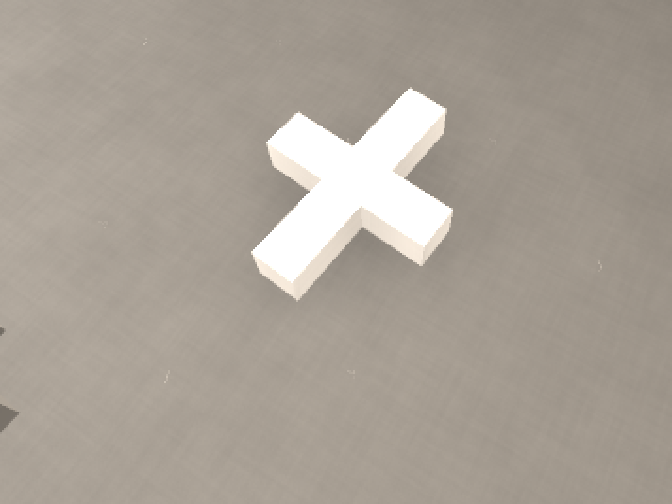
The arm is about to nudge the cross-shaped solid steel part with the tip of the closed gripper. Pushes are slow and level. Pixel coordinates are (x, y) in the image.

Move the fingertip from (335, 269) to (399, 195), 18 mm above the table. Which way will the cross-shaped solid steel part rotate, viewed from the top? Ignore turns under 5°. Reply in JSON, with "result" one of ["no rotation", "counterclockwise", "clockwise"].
{"result": "counterclockwise"}
